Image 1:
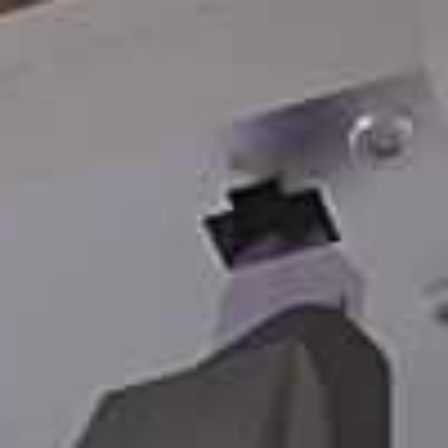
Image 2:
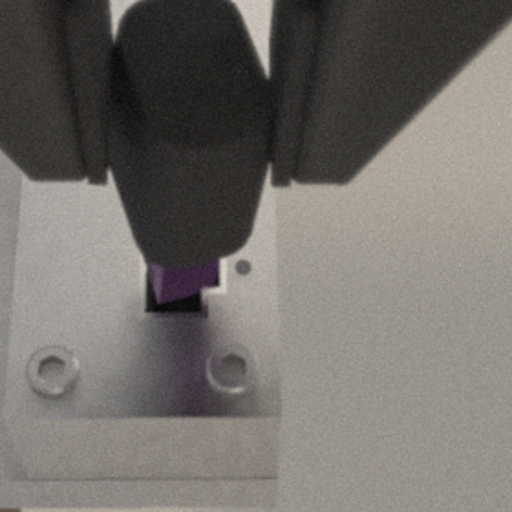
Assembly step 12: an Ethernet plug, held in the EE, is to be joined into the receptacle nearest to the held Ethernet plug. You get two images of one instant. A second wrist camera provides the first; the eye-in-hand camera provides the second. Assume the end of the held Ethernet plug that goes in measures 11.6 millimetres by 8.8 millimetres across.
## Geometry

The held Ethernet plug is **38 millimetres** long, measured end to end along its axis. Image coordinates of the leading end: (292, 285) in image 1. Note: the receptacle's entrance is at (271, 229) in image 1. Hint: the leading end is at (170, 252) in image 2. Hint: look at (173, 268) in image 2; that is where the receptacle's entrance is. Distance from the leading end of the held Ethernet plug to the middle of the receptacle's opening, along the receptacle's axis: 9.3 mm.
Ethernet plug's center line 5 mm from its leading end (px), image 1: (289, 316)
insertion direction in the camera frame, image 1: [0.07, -0.73, 0.68]
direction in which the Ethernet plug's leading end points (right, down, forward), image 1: [0.06, -0.65, 0.76]
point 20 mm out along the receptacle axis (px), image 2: (166, 183)
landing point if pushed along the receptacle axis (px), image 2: (174, 288)
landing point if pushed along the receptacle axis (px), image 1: (297, 221)
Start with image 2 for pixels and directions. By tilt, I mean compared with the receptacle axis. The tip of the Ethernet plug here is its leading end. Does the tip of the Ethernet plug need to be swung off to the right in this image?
Yes.
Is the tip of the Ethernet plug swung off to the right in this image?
No.
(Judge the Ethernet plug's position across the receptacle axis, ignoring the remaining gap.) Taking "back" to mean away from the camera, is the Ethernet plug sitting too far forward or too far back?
too far forward
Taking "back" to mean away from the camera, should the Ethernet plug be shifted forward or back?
back
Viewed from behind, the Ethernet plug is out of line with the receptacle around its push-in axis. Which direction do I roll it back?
Clockwise
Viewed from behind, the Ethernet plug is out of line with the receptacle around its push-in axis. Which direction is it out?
Counterclockwise
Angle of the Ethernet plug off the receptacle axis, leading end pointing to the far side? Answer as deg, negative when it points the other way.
3
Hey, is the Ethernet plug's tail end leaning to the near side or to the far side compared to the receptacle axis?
near side
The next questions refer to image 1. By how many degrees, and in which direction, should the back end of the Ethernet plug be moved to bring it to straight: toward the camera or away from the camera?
7°, away from the camera
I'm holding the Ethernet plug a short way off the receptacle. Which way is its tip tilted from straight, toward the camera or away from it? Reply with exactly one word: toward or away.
away
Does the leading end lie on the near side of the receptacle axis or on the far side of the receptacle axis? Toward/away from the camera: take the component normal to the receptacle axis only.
near side
